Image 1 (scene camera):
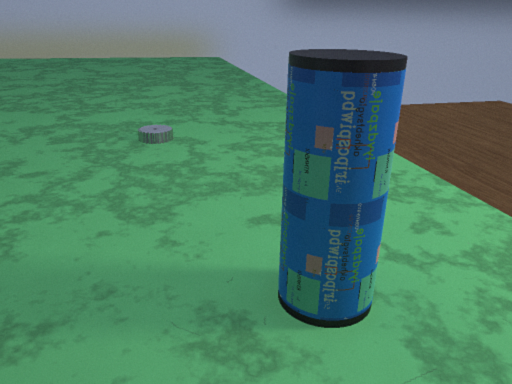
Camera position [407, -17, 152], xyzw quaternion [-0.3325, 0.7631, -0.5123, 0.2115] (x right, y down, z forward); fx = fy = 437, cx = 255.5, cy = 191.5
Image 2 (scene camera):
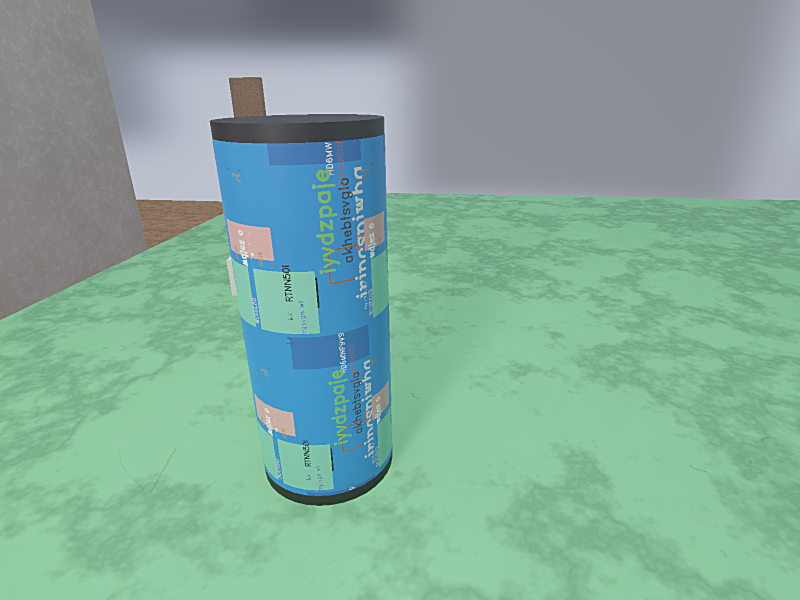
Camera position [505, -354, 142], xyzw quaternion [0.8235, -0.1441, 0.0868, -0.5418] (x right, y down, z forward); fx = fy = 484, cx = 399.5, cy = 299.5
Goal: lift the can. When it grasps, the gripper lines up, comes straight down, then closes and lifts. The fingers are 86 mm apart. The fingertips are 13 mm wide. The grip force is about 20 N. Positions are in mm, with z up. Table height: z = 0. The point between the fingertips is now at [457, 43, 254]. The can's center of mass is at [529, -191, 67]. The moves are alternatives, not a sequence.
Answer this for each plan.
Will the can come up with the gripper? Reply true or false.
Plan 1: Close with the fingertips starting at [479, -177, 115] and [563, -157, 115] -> false
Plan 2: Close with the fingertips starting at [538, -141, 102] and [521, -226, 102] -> true
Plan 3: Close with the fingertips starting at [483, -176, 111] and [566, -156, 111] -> false
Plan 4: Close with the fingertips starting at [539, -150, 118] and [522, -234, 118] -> true
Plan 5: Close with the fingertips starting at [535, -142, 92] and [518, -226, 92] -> true
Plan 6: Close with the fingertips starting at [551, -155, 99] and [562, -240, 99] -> false
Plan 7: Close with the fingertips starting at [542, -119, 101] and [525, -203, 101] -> false
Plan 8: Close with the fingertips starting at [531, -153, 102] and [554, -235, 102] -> true
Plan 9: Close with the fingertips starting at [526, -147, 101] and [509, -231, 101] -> true
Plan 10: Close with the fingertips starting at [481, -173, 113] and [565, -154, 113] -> false
